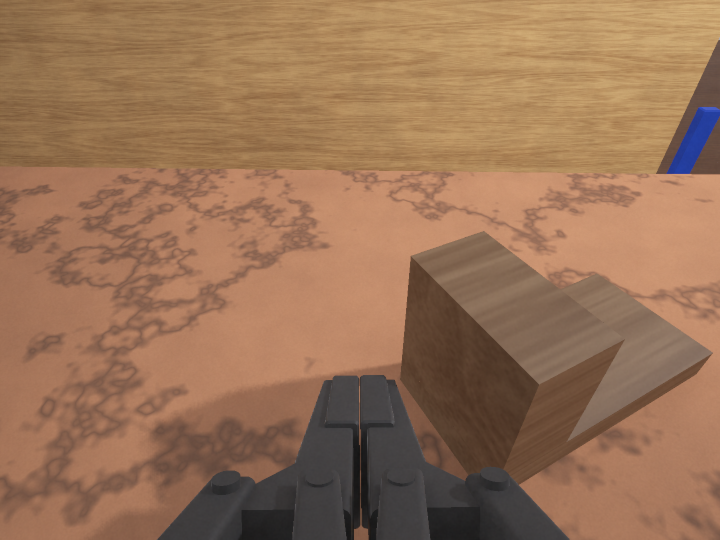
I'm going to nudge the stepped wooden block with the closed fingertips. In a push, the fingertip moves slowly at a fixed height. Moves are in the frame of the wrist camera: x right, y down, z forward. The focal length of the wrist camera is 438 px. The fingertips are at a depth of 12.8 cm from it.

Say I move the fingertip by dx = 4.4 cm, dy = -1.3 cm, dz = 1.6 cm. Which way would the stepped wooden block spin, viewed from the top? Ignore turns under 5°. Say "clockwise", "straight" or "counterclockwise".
straight

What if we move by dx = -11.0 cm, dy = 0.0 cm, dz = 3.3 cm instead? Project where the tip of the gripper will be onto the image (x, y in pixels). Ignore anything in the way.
(60, 386)

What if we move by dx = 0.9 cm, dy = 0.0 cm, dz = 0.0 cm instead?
(391, 416)

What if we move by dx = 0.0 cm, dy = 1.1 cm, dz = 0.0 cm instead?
(359, 453)

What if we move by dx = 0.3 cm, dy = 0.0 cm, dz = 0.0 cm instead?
(370, 416)
